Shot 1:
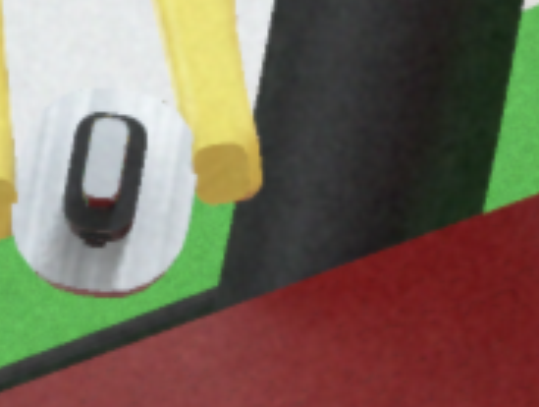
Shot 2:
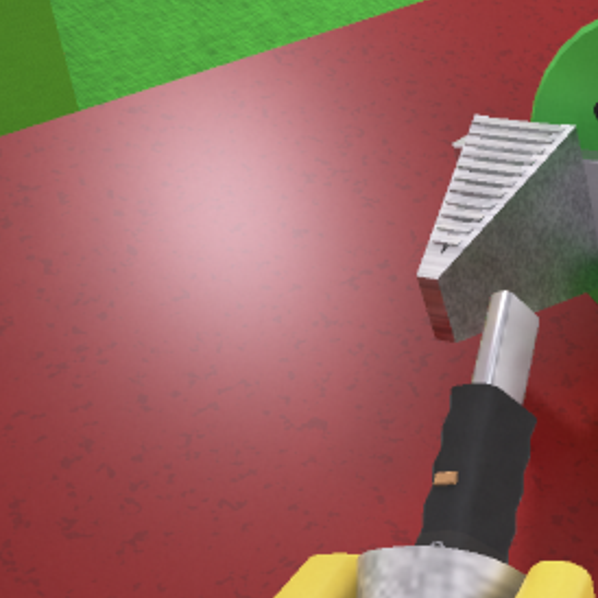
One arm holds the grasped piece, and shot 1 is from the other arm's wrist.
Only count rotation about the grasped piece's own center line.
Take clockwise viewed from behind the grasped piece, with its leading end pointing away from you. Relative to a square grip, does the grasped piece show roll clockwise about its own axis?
no
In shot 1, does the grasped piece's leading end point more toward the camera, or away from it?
toward
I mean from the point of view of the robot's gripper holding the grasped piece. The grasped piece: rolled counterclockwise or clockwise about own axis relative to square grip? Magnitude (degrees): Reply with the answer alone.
counterclockwise, 17.3°
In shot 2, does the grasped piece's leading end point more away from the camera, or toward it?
away
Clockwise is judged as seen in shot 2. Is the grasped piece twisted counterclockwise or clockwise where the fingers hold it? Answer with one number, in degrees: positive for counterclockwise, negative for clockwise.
17.3
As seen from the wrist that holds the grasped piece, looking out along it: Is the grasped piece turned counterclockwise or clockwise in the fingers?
counterclockwise
